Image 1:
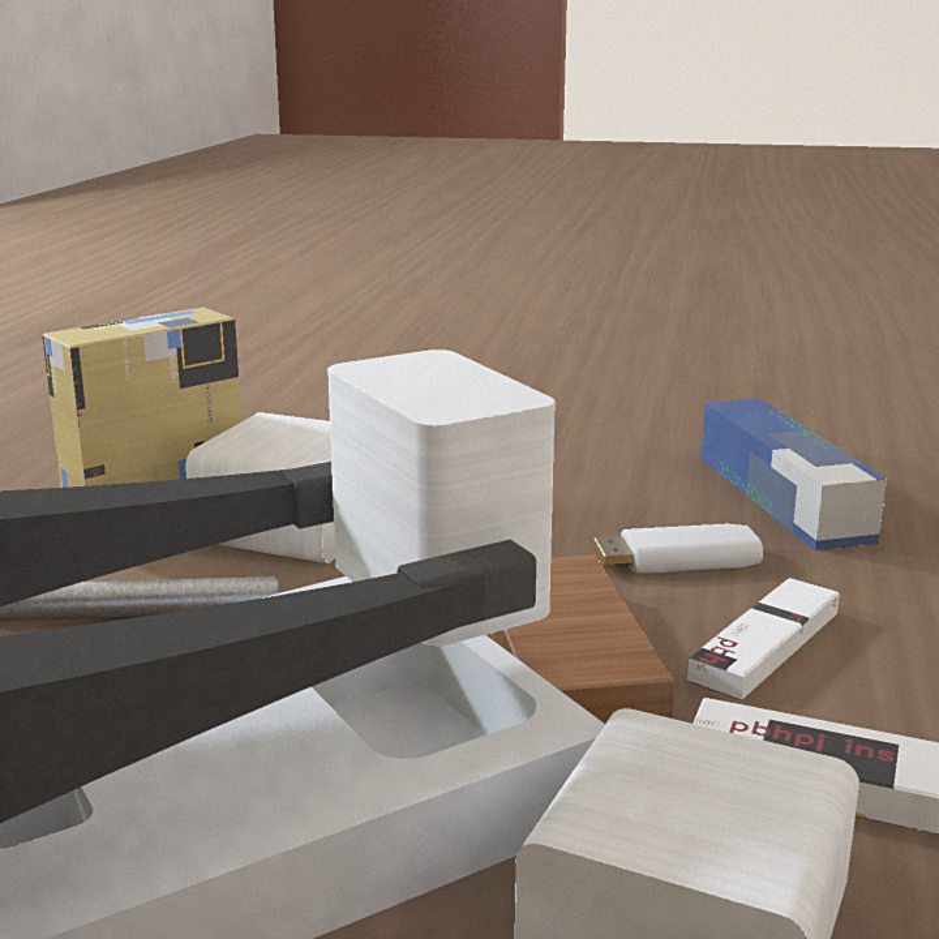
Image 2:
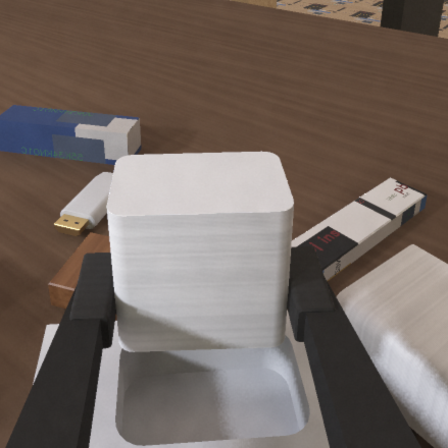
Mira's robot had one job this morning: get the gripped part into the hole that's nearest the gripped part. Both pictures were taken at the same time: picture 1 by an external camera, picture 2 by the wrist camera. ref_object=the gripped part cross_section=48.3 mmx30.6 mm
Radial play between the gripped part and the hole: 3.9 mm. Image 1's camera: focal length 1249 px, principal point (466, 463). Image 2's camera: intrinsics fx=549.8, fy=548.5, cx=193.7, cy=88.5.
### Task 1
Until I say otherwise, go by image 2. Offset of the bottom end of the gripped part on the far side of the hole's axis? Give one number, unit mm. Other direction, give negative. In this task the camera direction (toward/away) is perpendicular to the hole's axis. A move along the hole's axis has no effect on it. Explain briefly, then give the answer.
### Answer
Image 2: leading end at (200, 309), hole at (209, 379)
Image 1: leading end at (438, 587), hole at (406, 679)
Let g be the gap along the axis, d the offset away from image 2's camera, and s the offset to the right in image 2
s ≈ -2.6 mm
In image 2 it looks 19.2 mm out along the axis: 0.63 g + 0.77 d + 0.01 s = 19.2
In image 1 it looks 7.3 mm across the axis (right is positive): 0.91 d + 0.41 s = 7.3
Solving: g = 19.3 mm, d = 9.2 mm
So: 9.2
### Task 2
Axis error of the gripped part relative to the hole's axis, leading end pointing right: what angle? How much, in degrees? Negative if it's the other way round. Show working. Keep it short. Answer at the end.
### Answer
Leading end at (200, 309)
30 mm back along its center line: (199, 229)
If it were straight, that would be at (199, 229)
The difference has a component of 0.0 px right
At about 3.48 px/mm, that's 0.0 / 3.48 = 0.0 mm
Its top leans asin(0.0 / 30) = 0° that way
So: 0
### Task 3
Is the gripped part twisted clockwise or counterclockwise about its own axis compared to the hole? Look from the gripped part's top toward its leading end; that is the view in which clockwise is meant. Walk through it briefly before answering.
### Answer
Across its leading end, its midline runs from (122, 311) to (278, 306)
Matched to the hole, that would run from (122, 313) to (278, 304)
So it's rolled about 2° clockwise
So: Clockwise
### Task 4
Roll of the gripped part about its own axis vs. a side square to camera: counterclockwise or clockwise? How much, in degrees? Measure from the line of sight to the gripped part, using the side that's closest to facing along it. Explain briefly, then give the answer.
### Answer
Across its leading end, its midline runs from (122, 311) to (278, 306)
Square to the camera, that would run from (122, 309) to (279, 308)
So it's rolled about 2° counterclockwise
So: 2 degrees counterclockwise
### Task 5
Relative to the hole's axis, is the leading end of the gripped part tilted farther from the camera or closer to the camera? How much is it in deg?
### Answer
0 degrees
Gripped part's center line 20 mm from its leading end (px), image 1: (437, 502)
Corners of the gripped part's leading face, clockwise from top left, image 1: (329, 561), (446, 535), (558, 615), (428, 650)
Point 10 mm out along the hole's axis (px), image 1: (405, 638)
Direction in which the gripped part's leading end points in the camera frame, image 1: [0.00, 0.94, 0.35]
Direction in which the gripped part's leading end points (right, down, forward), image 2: [0.01, 0.92, 0.39]
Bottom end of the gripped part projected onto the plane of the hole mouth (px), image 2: (201, 354)
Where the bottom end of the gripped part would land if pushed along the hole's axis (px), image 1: (439, 664)
